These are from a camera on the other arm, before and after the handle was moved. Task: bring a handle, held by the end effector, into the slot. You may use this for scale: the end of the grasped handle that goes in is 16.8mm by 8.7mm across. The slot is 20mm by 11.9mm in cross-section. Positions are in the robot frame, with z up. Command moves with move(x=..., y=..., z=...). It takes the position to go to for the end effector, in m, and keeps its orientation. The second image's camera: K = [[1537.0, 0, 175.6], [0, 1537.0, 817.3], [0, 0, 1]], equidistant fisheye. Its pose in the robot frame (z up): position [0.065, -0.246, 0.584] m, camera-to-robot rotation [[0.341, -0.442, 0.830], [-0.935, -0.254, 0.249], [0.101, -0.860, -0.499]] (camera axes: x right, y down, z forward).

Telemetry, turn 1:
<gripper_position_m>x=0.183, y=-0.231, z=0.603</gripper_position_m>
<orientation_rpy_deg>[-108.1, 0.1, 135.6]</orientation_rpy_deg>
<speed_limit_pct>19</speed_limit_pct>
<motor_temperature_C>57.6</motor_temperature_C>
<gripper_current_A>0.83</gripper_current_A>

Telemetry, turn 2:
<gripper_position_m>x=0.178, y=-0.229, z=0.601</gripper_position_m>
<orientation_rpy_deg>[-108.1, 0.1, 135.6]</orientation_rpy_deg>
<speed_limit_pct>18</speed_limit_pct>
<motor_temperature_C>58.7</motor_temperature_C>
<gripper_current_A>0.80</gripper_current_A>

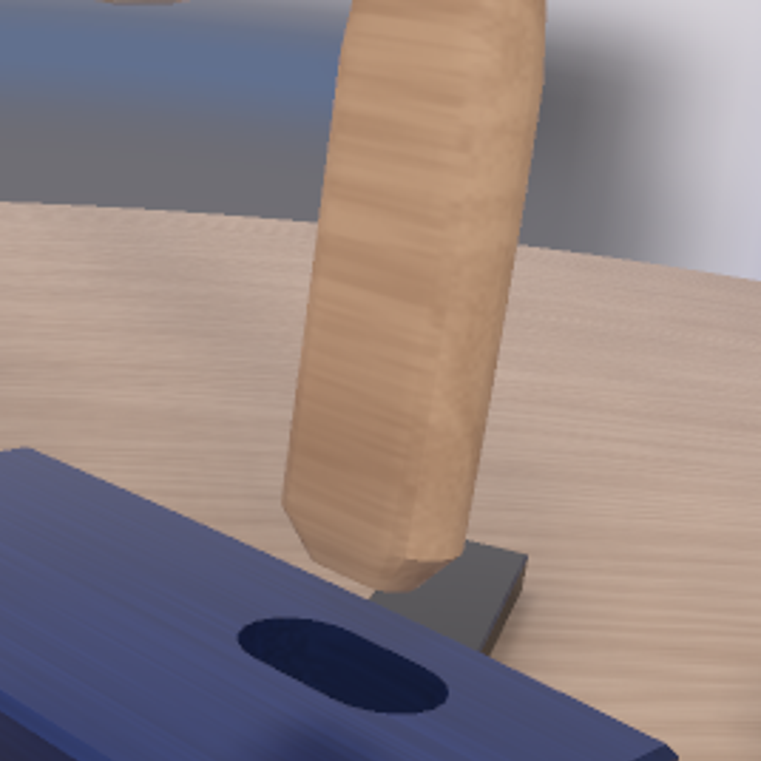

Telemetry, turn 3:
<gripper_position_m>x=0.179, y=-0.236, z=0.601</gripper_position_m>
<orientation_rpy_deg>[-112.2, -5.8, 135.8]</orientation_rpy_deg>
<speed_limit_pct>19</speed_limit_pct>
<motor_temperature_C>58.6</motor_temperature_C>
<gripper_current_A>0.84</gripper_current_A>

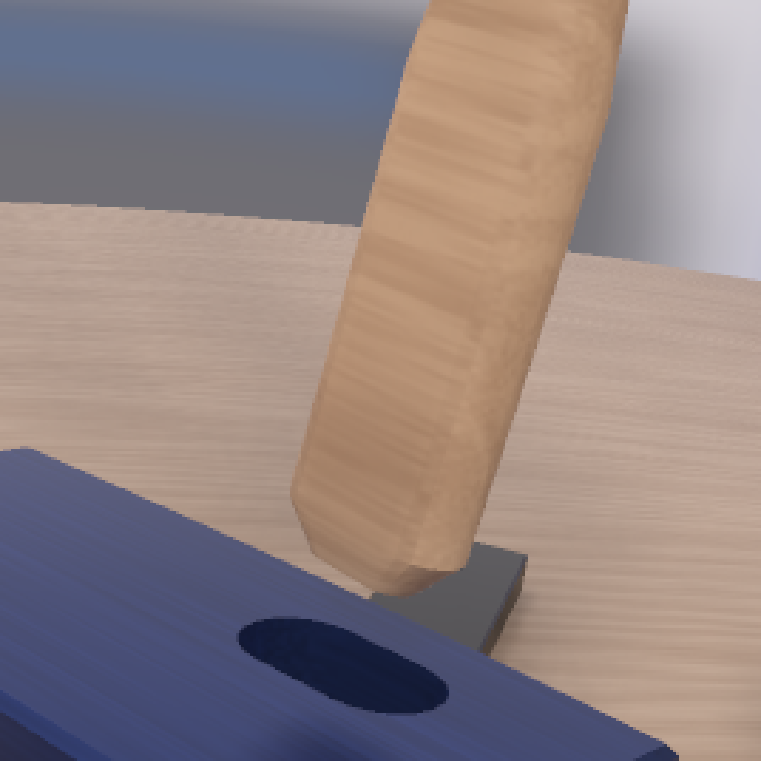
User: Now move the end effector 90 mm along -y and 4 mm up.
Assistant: move(x=0.179, y=-0.326, z=0.605)
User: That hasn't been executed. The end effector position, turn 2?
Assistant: x=0.178, y=-0.229, z=0.601
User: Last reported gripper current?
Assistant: 0.84 A
